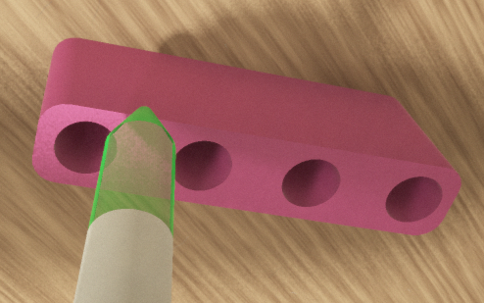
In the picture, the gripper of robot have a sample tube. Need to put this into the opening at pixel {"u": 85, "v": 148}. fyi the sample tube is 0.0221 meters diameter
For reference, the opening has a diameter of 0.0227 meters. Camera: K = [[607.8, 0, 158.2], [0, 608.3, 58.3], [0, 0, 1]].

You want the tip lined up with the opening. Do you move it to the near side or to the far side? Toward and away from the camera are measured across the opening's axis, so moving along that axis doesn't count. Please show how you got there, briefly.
Tip at (144, 113), opening at (85, 148)
Gap along the axis ≈ 7.0 mm
Pushed straight in, it lands at (143, 102)
Its miss has a component of 45.1 px to the near side
Scale that way ≈ 2.4 px/mm
Offset = 45.1 / 2.4 = 18.8 mm
=> far side

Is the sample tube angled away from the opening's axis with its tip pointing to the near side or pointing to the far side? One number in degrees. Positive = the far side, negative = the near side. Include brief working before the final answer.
If it were straight, the sample tube would be seen about 32° from end-on
It's seen about 35° from end-on
Its tail end leans 35 - 32 = 3° to the far side, so its tip points to the near side
=> -3

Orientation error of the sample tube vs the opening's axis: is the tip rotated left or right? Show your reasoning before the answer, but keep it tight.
Tip at (144, 113)
50 mm back along its center line: (132, 220)
If it were straight, that would be at (152, 212)
The difference has a component of 20.3 px left
At about 3.77 px/mm, that's 20.3 / 3.77 = 5.4 mm
Its tail end leans asin(5.4 / 50) = 6° that way, so its tip points right
=> right

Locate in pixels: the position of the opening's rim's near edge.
(85, 121)

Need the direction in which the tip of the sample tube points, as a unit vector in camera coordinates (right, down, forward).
[0.04, -0.50, 0.87]

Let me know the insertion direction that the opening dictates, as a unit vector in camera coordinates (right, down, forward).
[-0.07, -0.44, 0.89]

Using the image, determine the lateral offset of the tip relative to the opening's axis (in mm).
27.7 mm
